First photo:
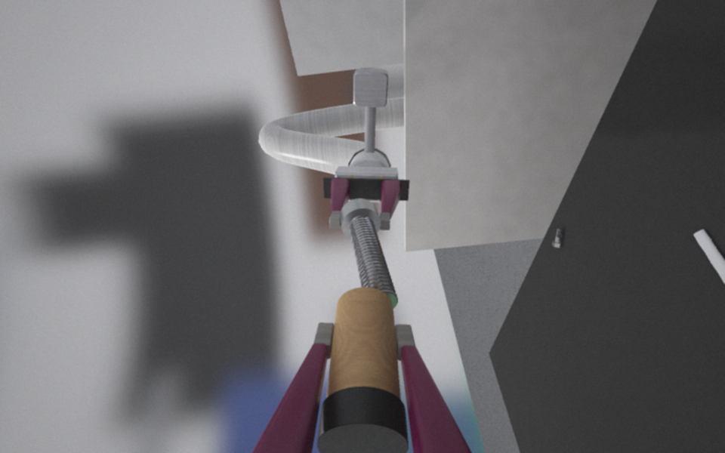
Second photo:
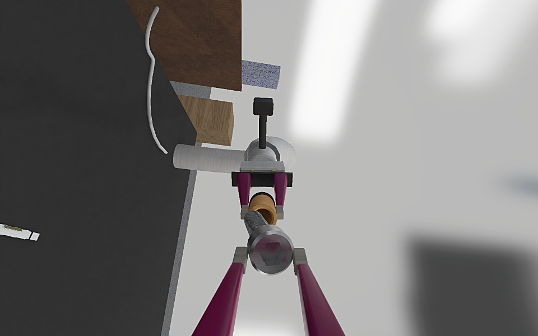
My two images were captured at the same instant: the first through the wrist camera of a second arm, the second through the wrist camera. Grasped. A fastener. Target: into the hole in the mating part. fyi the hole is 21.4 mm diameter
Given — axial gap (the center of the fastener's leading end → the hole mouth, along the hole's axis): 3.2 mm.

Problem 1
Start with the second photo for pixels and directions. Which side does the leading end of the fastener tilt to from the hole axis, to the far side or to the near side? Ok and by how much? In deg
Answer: Far side, 2.3°

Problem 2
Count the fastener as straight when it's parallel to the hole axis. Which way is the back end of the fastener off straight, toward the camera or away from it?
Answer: Toward the camera, by 2.3°.

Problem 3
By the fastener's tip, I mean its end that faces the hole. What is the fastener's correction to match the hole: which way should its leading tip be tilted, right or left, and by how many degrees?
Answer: Right, 9.6 degrees

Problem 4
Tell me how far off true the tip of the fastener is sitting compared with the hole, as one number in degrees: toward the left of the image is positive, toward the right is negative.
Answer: 9.6°
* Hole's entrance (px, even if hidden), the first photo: [364, 307]
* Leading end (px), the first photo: [382, 303]
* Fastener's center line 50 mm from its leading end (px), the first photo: [368, 250]
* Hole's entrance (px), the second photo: [262, 218]
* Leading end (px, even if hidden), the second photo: [253, 219]
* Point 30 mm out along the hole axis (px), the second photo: [262, 227]
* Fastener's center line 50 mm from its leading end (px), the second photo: [260, 232]
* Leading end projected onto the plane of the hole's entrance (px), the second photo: [253, 218]
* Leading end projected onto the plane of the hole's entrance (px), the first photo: [382, 307]
